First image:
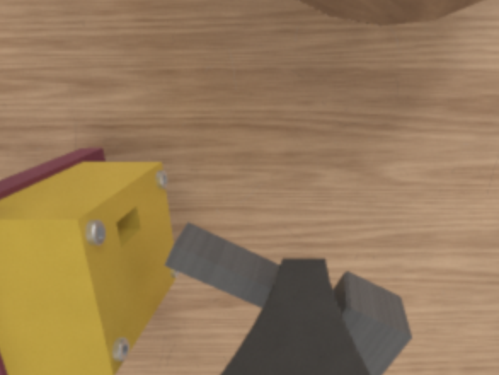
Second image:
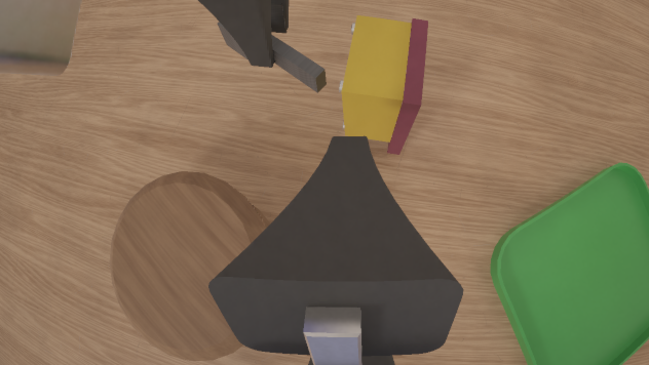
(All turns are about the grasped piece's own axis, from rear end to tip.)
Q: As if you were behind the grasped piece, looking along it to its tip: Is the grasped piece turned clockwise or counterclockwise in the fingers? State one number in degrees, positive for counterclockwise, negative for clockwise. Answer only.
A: -6
